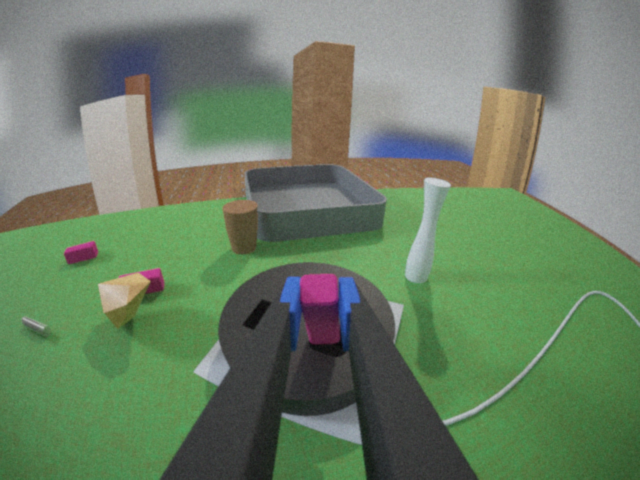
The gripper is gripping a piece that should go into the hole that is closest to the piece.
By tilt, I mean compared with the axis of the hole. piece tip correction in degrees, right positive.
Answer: -4
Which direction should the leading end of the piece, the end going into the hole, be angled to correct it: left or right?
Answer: left
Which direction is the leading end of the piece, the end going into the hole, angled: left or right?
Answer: right
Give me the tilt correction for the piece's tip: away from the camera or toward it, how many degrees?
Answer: Toward the camera, 11°
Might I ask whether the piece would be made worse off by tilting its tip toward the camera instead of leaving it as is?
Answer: No
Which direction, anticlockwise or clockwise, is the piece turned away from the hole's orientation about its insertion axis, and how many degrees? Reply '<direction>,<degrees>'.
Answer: anticlockwise,22
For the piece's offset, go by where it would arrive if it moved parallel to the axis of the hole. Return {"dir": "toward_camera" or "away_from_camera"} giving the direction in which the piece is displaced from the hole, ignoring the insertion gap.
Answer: {"dir": "away_from_camera"}
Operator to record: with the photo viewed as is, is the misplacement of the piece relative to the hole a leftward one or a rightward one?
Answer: Leftward
